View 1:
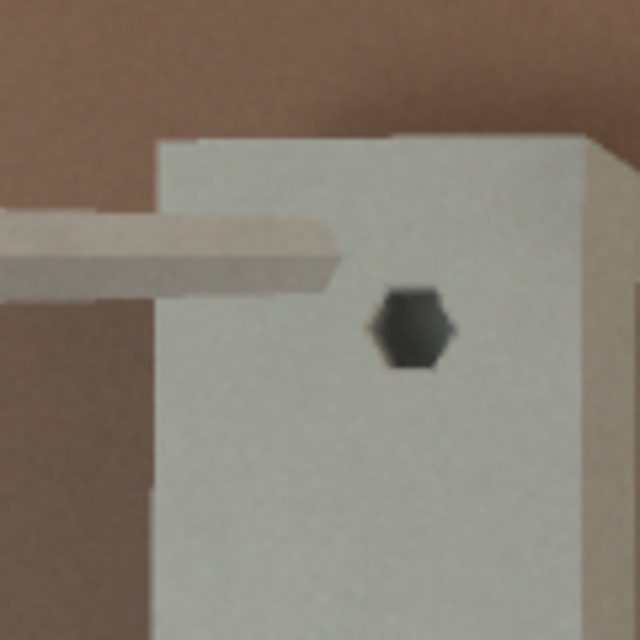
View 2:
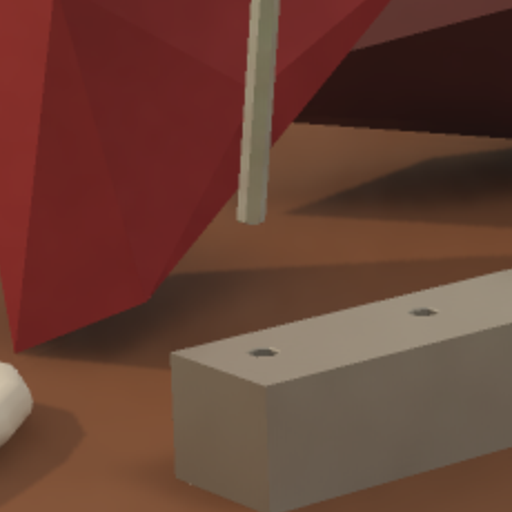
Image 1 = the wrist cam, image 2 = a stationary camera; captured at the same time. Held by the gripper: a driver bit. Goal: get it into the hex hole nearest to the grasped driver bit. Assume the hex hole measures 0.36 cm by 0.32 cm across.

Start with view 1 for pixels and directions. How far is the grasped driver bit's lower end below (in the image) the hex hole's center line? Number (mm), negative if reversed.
-1.7

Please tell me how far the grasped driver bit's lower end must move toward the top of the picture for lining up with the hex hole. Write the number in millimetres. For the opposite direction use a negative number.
-1.7

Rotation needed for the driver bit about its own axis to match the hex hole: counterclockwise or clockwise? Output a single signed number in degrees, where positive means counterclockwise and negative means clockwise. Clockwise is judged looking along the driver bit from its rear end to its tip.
0.7

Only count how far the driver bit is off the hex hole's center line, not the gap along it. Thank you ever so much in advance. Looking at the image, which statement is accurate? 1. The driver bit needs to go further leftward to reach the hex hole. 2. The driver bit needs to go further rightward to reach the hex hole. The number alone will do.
2

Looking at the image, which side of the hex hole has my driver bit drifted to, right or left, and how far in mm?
Left, 0.8 mm

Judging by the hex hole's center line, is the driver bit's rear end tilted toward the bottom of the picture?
yes

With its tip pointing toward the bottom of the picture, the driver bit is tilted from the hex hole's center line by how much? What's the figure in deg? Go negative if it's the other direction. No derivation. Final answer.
-4.8
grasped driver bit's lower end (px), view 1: (303, 255)
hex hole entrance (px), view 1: (409, 329)
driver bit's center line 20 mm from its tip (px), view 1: (134, 255)
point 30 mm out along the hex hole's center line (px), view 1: (231, 269)
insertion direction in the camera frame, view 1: [0.14, 0.09, 0.99]
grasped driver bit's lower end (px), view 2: (250, 221)
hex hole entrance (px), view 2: (263, 351)
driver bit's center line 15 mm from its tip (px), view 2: (259, 91)
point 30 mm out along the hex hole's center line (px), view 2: (253, 95)
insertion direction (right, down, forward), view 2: [0.04, 0.98, 0.18]
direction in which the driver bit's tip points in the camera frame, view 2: [-0.06, 0.98, 0.17]
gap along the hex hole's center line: 15.8 mm
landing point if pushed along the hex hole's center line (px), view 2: (255, 356)
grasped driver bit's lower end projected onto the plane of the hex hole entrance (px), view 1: (391, 288)

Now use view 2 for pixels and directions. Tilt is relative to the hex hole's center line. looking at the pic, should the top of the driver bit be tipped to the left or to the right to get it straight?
left

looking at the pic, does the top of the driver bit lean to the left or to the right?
right
